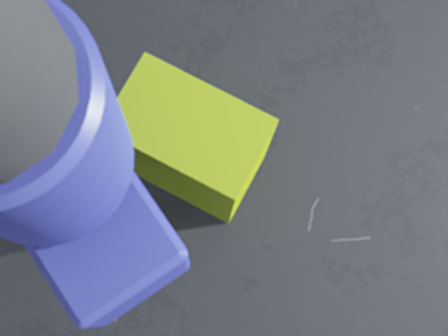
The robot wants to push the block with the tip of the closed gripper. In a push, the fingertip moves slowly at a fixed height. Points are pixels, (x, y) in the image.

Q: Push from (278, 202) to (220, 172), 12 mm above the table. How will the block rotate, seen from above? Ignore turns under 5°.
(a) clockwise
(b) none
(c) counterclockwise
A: b
